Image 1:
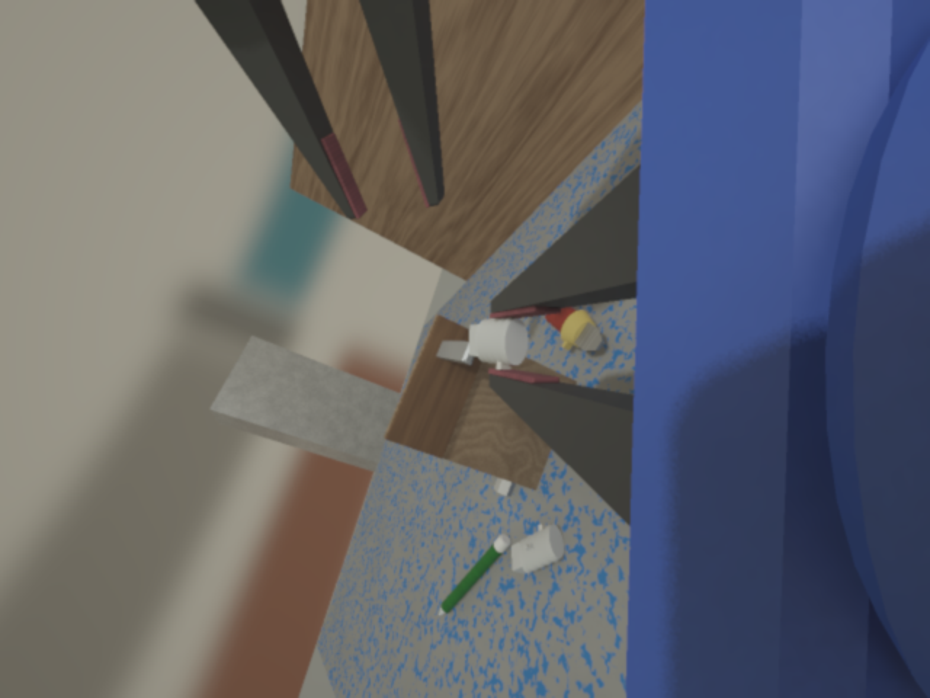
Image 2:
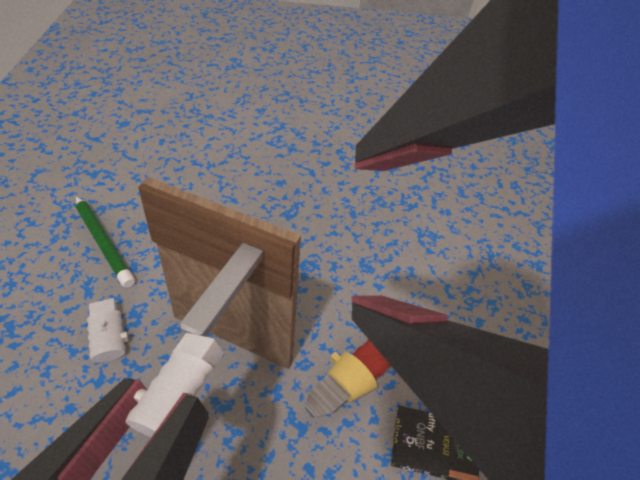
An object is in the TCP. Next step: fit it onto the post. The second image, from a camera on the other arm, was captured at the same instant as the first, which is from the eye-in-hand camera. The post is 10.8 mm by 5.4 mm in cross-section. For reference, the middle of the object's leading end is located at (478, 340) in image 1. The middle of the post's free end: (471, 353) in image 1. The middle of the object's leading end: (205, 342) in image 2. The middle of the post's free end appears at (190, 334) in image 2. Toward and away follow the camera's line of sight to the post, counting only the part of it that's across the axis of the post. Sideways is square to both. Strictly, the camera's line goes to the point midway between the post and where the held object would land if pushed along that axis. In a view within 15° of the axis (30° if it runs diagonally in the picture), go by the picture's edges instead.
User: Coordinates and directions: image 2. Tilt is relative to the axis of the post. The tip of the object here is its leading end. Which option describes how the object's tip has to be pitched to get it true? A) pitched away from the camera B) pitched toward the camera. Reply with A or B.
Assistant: A

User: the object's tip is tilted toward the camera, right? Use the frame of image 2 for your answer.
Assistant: yes

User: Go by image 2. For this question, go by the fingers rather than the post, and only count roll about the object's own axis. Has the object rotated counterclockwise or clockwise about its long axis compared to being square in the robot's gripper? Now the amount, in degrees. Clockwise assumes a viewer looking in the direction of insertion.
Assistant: 0.0°

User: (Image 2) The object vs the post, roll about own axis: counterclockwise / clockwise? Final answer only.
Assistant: Counterclockwise

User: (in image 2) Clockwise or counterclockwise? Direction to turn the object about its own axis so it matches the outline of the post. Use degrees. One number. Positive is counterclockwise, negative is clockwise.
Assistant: -22.5

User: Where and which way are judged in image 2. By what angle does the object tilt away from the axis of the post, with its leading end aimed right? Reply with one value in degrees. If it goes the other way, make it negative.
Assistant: -1.2

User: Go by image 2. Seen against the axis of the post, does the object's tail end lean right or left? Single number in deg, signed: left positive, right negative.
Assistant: -1.2

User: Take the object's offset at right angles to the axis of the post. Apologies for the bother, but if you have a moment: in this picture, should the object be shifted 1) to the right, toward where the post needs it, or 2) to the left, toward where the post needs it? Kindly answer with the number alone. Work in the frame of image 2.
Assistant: 2
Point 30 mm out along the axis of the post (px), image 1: (496, 356)
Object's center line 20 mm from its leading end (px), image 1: (496, 341)
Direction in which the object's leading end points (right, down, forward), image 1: [-0.37, -0.04, 0.93]
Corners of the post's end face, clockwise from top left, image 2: (179, 326), (199, 335), (200, 341), (180, 332)
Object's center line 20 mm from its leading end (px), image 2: (176, 385)
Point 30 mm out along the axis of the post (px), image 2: (142, 397)
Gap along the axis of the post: 0 mm
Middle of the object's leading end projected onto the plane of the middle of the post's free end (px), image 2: (205, 341)
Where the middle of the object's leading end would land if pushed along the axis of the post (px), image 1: (477, 340)

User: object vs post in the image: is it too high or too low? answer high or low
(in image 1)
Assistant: high

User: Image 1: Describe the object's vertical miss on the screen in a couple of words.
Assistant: Too far up
